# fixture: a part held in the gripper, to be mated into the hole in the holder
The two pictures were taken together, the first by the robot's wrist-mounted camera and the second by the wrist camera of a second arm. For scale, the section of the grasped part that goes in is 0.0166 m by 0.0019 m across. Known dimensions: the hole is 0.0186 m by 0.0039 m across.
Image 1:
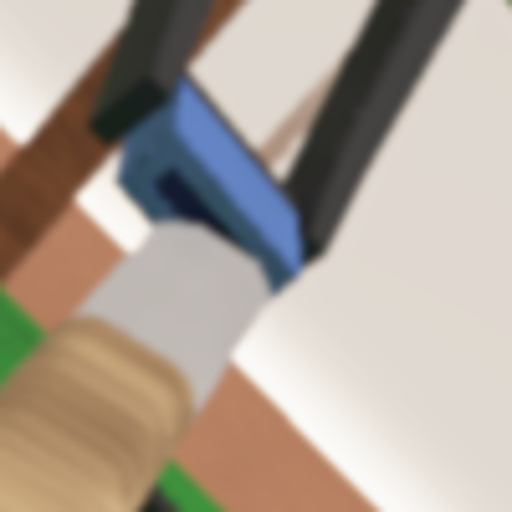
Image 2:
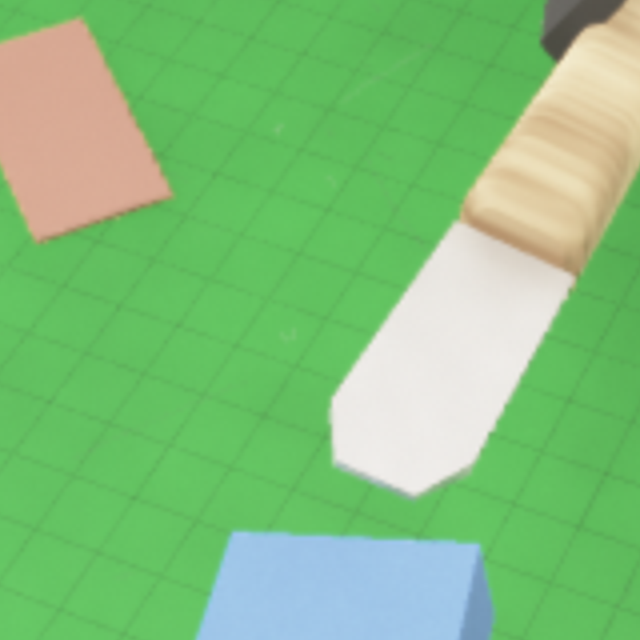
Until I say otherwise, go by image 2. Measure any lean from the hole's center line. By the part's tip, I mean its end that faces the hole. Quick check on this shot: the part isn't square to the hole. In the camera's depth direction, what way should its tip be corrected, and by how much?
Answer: Away from the camera, 6.3°

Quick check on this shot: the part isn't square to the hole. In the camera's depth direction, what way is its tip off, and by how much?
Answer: Toward the camera, 6.3°

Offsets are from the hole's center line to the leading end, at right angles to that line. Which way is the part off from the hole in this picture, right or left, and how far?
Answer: Left, 1.8 mm

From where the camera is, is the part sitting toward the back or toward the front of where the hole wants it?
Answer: front

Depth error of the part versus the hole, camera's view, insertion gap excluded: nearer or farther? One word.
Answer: nearer

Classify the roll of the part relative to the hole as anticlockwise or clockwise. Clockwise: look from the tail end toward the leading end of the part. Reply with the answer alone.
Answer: Anticlockwise

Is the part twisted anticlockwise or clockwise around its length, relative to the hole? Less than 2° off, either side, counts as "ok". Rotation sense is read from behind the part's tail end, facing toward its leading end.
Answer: Anticlockwise

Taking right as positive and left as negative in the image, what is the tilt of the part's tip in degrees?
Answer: -11.0°
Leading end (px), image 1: [225, 246]
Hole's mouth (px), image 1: [208, 230]
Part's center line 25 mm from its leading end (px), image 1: [176, 311]
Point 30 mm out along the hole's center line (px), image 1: [203, 303]
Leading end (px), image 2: [374, 480]
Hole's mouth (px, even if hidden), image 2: [367, 571]
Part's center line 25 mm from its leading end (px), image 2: [452, 355]
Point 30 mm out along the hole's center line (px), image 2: [421, 369]
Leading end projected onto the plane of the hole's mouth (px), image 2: [354, 555]
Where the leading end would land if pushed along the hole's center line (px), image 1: [226, 223]

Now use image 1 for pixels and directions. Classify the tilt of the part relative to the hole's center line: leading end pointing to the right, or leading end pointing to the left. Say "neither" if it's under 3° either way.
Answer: Right
